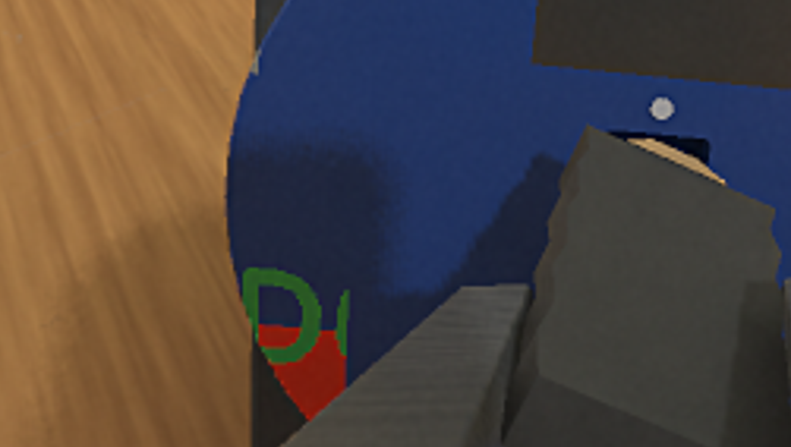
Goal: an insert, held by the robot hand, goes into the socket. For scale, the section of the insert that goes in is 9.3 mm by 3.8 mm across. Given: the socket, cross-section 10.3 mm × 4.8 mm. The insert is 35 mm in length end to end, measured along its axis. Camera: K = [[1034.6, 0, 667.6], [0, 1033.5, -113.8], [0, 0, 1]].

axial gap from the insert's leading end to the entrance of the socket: 0.0074 m
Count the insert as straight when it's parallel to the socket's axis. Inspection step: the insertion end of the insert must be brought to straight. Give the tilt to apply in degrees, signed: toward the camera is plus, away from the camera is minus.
3°
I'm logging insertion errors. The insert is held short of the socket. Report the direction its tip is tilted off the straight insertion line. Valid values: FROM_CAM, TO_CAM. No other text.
FROM_CAM
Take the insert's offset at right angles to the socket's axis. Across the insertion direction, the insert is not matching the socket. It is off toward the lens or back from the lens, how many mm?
Toward the lens, 4.3 mm.
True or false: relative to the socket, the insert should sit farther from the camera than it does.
True
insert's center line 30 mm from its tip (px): (653, 404)
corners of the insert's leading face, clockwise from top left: (650, 138), (698, 159), (688, 177), (641, 155)
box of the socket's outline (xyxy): [599, 129, 711, 183]
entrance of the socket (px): (655, 156)
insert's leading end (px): (669, 157)
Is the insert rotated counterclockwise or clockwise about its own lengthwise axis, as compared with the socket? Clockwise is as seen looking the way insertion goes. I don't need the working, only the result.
clockwise
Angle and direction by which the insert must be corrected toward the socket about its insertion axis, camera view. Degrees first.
18° counterclockwise
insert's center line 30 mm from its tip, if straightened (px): (681, 426)
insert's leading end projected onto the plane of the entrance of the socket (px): (668, 115)
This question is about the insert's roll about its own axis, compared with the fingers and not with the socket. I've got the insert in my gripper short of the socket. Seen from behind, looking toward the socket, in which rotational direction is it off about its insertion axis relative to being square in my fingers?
Clockwise
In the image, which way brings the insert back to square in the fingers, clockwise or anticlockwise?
anticlockwise
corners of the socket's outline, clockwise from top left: (604, 129), (711, 139), (705, 183), (599, 173)
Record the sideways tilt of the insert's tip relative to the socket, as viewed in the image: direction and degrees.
Right, 3°
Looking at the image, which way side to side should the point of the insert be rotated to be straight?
Left
